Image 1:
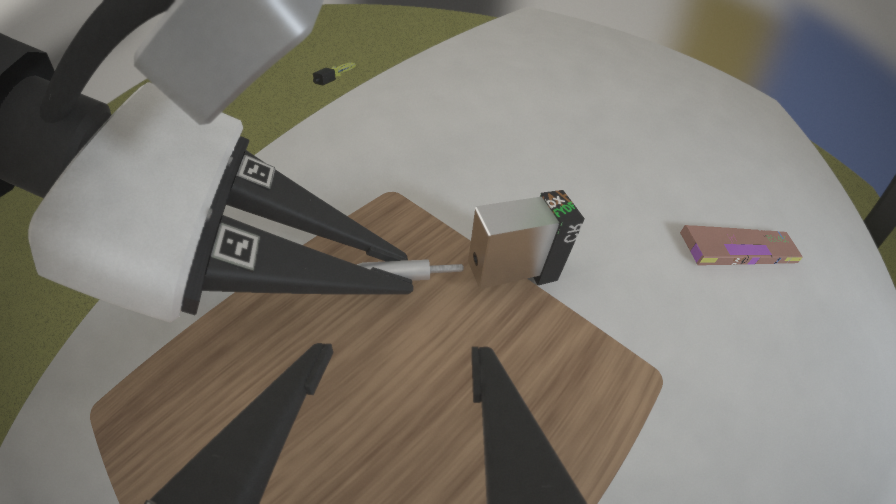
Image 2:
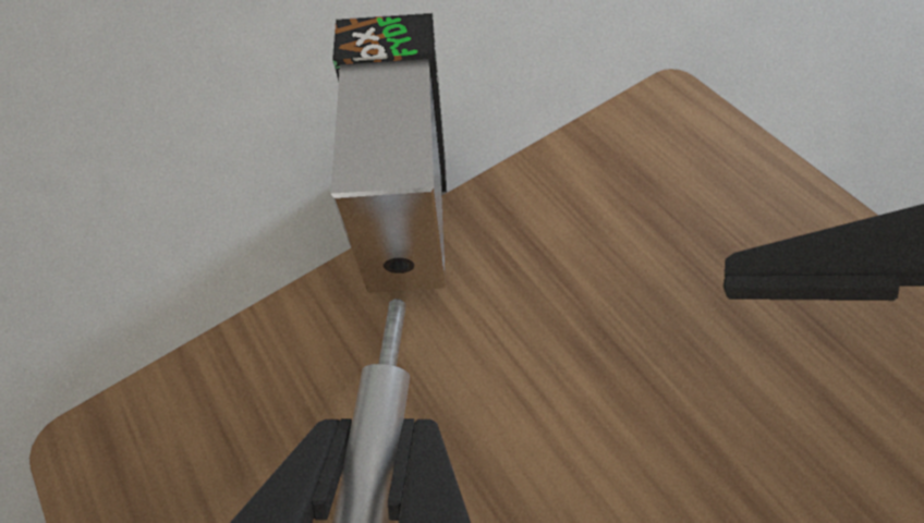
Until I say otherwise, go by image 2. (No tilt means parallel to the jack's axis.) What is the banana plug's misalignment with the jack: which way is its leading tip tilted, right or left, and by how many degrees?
Right, 8 degrees

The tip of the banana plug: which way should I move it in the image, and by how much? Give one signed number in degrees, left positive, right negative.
8°

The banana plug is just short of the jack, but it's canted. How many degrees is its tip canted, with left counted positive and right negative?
-8°

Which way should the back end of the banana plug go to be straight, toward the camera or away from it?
Away from the camera, by 2°.

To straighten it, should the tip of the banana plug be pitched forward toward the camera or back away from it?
The tip should be pitched forward toward the camera.

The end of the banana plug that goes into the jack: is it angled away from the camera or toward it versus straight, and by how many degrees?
Away from the camera, 2°

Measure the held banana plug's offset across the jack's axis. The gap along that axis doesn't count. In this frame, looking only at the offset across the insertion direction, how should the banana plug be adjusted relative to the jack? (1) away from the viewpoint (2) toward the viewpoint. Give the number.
2

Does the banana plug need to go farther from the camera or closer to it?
Closer to the camera, by 7 mm.

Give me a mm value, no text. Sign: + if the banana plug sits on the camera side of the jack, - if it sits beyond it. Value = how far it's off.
-7
